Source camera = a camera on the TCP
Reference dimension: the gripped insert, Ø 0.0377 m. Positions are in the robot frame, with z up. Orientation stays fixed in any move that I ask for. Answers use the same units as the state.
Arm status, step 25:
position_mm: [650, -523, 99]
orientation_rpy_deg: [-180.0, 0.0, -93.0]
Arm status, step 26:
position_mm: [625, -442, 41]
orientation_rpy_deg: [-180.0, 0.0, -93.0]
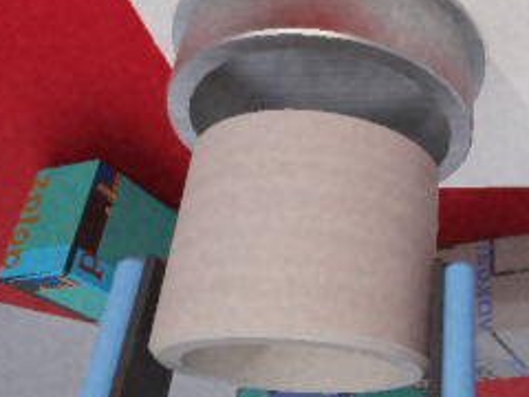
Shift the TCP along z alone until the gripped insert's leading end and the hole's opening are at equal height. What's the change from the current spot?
[0, 0, -7]
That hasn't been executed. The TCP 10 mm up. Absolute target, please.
[625, -442, 51]
